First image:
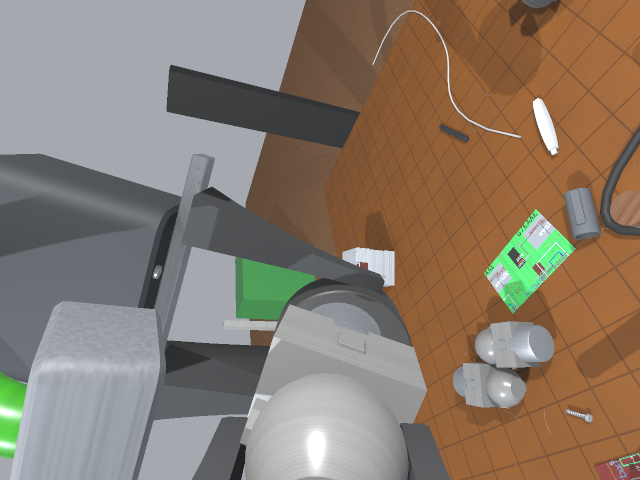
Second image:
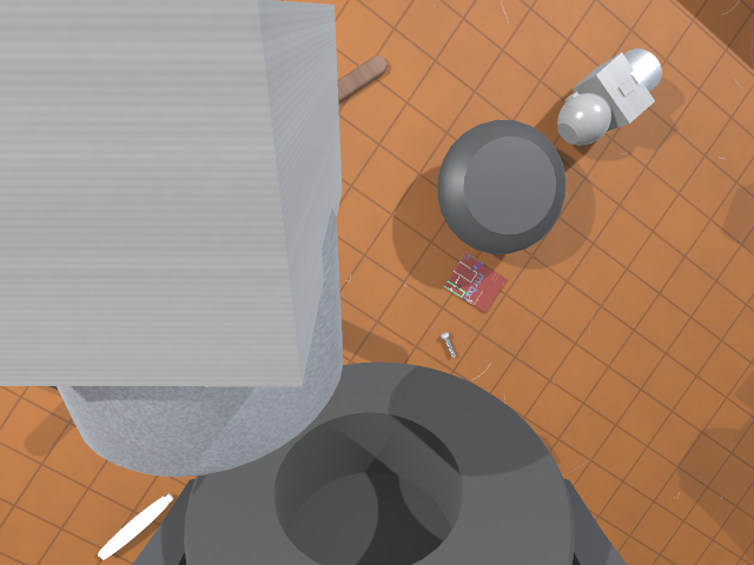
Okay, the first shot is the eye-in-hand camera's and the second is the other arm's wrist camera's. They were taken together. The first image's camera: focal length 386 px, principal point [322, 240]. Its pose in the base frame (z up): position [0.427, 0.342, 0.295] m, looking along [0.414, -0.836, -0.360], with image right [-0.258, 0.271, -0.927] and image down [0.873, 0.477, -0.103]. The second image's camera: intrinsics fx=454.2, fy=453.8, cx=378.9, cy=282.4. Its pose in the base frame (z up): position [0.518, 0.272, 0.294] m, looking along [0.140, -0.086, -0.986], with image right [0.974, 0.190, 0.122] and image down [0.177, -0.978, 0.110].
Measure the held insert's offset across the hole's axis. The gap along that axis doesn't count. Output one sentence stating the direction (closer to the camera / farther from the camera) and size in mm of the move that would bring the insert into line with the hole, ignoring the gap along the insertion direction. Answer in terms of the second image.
Move it 3 mm farther from the camera.
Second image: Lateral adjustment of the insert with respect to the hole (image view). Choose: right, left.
Right
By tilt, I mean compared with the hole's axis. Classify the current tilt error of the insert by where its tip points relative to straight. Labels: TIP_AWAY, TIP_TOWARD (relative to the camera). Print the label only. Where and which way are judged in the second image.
TIP_AWAY
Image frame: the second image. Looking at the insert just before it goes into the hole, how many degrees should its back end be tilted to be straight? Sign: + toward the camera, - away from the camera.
-4°
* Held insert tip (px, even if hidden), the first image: [338, 342]
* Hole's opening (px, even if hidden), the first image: [339, 354]
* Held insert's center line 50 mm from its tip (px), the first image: [326, 451]
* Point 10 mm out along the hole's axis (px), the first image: [339, 367]
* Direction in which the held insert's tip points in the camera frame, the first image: [0.09, -0.18, 0.98]
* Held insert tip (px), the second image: [220, 373]
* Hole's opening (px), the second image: [368, 478]
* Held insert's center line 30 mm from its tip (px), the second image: [157, 107]
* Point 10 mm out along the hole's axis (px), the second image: [368, 432]
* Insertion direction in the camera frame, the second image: [0.00, 0.89, 0.46]
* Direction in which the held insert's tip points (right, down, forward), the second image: [0.00, 0.86, 0.52]
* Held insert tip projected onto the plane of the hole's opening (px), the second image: [249, 517]
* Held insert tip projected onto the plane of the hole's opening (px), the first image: [337, 312]
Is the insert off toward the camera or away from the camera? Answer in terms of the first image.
toward the camera
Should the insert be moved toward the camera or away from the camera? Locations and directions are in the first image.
away from the camera
